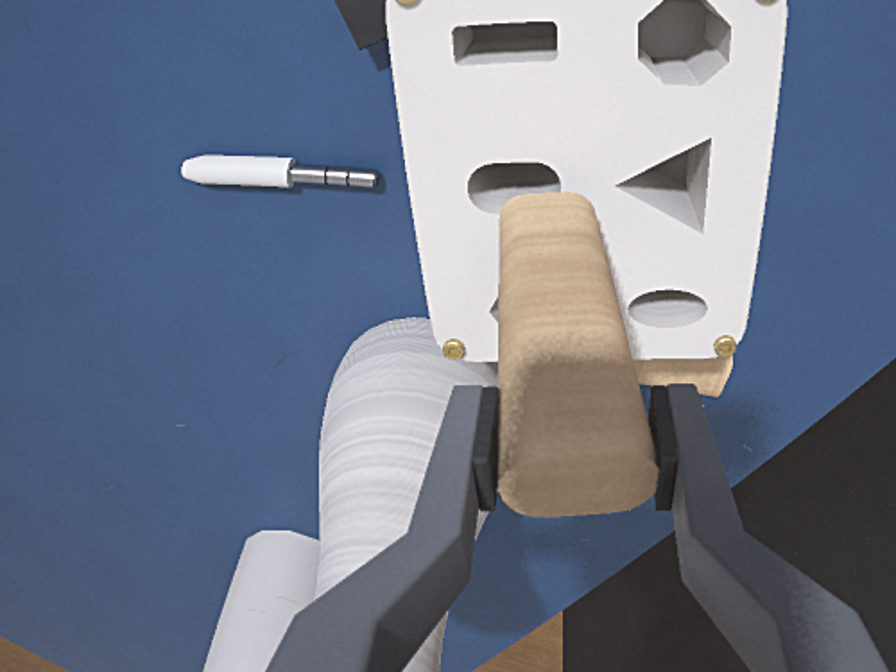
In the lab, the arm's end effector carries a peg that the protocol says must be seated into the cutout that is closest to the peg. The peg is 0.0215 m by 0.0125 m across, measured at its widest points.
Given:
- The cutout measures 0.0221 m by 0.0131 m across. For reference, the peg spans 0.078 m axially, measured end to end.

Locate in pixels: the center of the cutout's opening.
x=514, y=188

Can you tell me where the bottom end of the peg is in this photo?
x=547, y=218

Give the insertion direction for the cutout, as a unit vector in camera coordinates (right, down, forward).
[0.00, -0.69, 0.72]

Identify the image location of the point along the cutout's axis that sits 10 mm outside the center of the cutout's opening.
x=510, y=205

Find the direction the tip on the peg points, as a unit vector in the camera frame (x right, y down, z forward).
[-0.08, -0.70, 0.71]

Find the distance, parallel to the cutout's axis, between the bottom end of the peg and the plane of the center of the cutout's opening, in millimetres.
10.0 mm

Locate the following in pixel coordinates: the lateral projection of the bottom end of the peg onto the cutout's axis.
x=510, y=205

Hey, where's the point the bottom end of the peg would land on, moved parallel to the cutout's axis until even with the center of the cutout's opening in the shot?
x=548, y=200

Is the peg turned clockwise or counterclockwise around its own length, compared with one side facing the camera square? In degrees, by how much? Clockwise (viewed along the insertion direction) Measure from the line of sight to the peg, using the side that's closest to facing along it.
Clockwise, 4.7 degrees

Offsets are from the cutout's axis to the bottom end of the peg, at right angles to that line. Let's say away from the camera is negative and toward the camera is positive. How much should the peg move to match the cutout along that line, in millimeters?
+2.0 mm

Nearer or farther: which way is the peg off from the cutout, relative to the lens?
Farther

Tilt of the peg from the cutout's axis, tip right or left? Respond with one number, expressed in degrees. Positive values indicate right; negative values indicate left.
-4.8

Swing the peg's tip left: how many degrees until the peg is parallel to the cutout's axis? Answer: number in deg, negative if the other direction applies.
-4.8
